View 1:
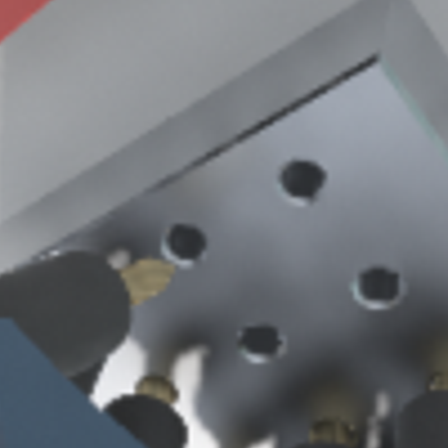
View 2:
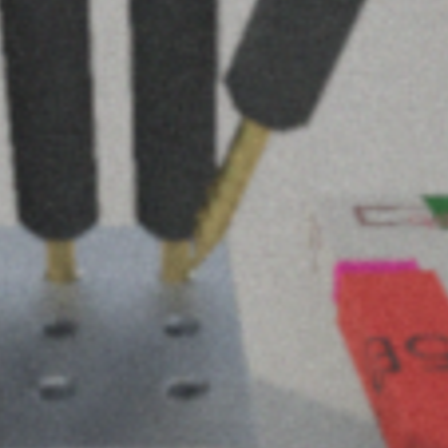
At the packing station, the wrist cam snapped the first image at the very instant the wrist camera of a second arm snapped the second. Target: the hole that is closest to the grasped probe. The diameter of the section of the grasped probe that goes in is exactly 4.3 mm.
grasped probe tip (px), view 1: [173, 267]
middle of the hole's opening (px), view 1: [185, 245]
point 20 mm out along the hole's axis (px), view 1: [151, 332]
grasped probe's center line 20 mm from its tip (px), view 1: [96, 300]
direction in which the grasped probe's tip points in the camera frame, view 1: [0.56, -0.23, 0.79]
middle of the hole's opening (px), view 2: [180, 327]
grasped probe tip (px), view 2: [191, 271]
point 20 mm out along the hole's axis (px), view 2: [179, 182]
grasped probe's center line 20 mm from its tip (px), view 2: [254, 129]
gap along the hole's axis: 9 mm
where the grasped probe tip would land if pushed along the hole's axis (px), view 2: [191, 332]
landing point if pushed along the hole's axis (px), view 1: [187, 231]
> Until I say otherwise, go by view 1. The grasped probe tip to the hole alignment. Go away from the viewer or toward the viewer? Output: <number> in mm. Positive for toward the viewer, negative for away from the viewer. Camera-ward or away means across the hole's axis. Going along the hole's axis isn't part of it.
-2
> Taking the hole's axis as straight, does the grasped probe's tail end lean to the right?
no
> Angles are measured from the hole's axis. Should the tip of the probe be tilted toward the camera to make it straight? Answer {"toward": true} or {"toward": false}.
{"toward": true}
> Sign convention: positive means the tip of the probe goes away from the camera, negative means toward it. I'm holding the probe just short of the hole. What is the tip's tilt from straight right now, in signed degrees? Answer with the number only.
14
